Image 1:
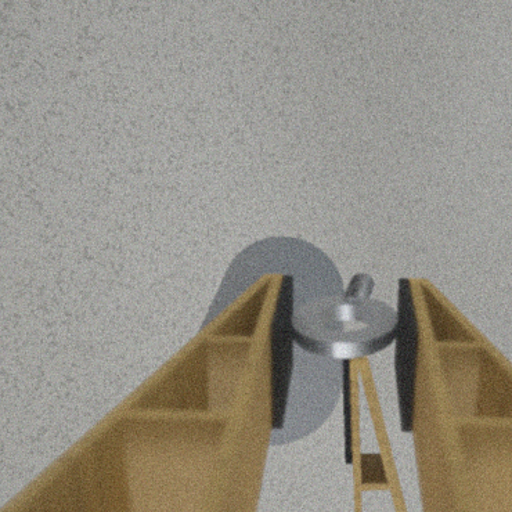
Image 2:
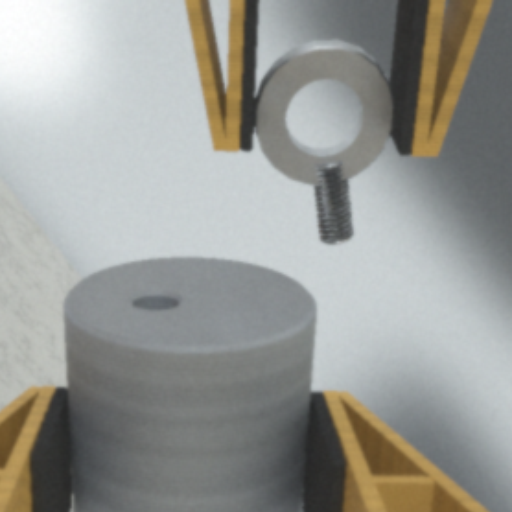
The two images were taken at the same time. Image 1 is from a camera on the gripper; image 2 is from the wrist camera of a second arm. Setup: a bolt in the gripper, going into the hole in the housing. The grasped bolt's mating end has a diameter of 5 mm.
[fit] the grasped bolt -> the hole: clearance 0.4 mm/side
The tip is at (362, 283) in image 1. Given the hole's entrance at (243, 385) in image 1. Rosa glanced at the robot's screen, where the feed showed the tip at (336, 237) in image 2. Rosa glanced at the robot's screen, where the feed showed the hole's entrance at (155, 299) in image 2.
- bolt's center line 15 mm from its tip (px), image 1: (347, 319)
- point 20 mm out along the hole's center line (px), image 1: (229, 433)
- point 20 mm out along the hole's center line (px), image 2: (155, 135)
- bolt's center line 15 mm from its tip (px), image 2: (325, 133)
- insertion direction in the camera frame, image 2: [-0.01, 0.87, 0.50]
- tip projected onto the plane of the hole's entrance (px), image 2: (336, 246)
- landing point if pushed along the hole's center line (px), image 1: (362, 281)
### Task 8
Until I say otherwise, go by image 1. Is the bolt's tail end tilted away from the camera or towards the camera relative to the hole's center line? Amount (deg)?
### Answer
8° away
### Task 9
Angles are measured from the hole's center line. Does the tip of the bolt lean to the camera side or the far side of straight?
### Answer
It leans to the camera side, by 8°.
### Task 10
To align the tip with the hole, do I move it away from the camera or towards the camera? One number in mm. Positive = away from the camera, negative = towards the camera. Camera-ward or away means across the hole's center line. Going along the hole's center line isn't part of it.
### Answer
26
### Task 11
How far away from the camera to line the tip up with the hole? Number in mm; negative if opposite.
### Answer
26
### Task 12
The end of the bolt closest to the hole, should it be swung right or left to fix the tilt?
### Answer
It should be swung left.
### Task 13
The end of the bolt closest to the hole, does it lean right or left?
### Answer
It leans right.
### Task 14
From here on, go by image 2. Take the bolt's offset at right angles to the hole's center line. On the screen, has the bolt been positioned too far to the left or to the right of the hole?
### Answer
It has been positioned too far to the right.
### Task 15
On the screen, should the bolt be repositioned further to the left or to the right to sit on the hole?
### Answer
It should be repositioned further to the left.
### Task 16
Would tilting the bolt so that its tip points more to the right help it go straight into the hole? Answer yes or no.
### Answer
no
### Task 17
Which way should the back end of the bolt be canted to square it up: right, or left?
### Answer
It should be canted right.
